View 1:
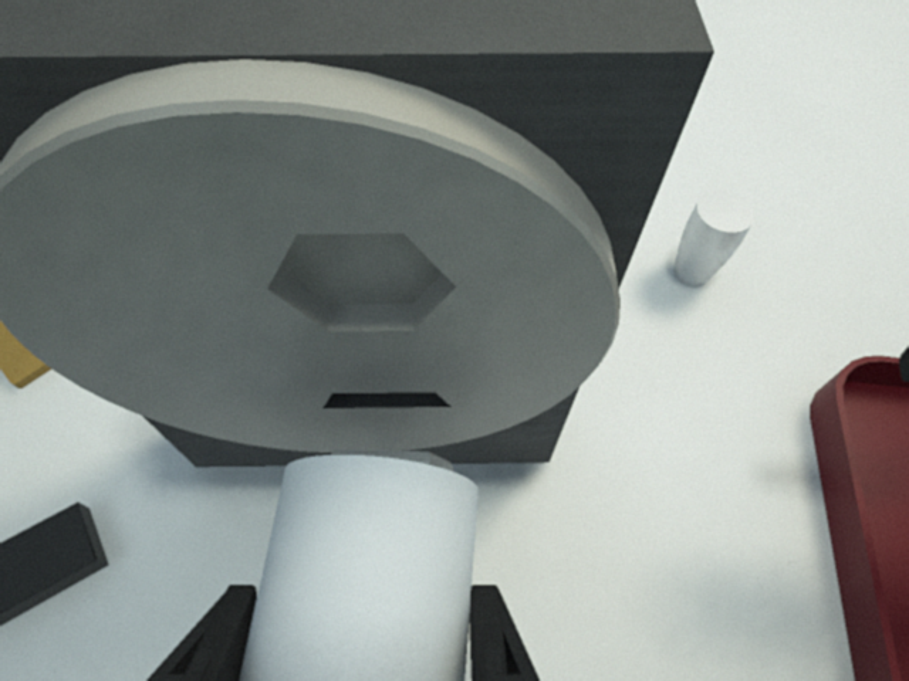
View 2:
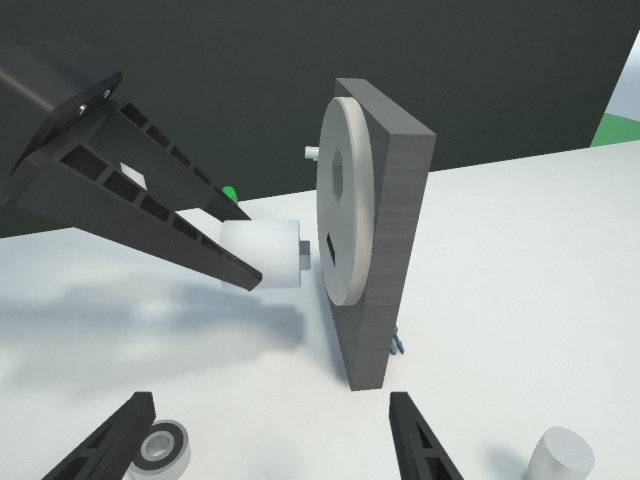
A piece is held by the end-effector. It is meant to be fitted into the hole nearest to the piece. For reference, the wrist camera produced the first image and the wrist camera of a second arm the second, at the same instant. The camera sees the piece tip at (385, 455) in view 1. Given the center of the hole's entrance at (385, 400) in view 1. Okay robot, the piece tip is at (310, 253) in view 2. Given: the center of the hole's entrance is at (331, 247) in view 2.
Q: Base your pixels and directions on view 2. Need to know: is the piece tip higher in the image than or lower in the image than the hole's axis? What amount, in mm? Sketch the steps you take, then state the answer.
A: Tip at (310, 253), hole at (331, 247)
Gap along the axis ≈ 13.8 mm
Pushed straight in, it lands at (330, 252)
Its miss has a component of 5.0 px down in the image
Scale that way ≈ 1.5 px/mm
Offset = 5.0 / 1.5 = 3.3 mm
Answer: Lower, 3.3 mm

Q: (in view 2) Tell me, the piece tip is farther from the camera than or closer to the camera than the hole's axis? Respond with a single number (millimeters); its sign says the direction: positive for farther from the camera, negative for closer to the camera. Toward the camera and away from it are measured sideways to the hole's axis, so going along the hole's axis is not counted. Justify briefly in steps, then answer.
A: View 2: tip at (310, 253), hole at (331, 247)
View 1: tip at (385, 455), hole at (385, 400)
Let g be the gap along the axis, d the offset away from view 2's camera, and s the offset downward in view 2
s ≈ 3.3 mm
In view 2 it looks 14.0 mm out along the axis: 0.98 g + 0.18 d = 14.0
In view 1 it looks 0.7 mm across the axis (right is positive): -0.77 d + 0.64 s = 0.7
Solving: g = 13.9 mm, d = 1.8 mm
Answer: 1.8

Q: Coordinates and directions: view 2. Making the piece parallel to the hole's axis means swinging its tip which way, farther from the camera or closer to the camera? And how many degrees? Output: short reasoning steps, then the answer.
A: If it were straight, the piece would be seen about 83° from end-on
It's seen about 89° from end-on
Its rear end leans 89 - 83 = 6° farther from the camera, so its tip points closer to the camera
Answer: Farther, 6 degrees

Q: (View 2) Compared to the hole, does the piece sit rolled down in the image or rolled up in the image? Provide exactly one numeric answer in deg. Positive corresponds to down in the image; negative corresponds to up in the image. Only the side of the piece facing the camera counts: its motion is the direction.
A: -12
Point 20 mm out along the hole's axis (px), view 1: (382, 474)
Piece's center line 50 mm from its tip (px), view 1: (354, 675)
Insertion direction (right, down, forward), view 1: [-0.01, -0.86, 0.51]
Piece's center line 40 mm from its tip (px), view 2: (249, 254)
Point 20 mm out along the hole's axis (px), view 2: (301, 248)
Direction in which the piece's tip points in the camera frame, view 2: [1.00, -0.02, 0.05]
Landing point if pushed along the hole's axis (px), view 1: (387, 406)
